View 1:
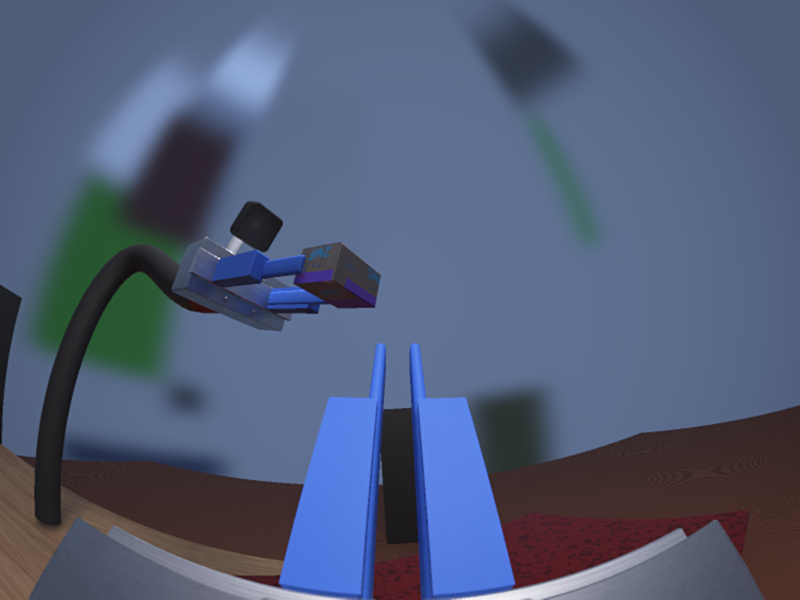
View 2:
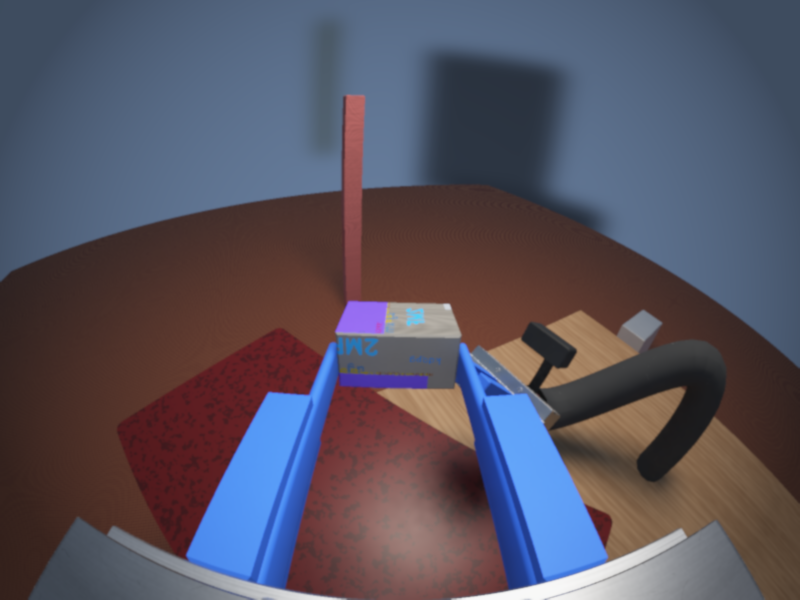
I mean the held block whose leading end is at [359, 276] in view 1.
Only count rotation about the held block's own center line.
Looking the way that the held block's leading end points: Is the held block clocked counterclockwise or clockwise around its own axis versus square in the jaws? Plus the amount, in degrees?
1° clockwise
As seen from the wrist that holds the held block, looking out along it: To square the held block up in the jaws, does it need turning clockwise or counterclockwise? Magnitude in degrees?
1° counterclockwise
